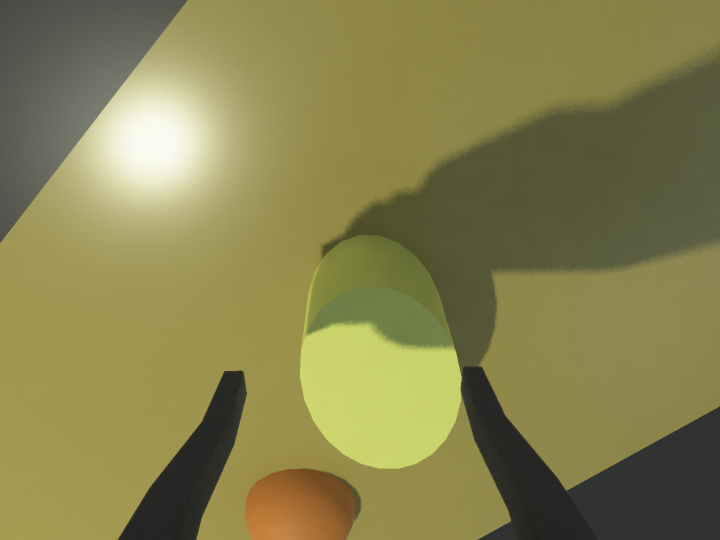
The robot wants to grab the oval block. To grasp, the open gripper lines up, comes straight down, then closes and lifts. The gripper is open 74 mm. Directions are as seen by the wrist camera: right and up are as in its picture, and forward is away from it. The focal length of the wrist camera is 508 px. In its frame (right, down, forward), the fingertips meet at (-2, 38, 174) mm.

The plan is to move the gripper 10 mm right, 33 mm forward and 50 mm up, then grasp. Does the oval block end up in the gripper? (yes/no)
no

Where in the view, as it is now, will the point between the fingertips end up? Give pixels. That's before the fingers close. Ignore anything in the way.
(378, 240)

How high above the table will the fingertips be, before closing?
13 mm
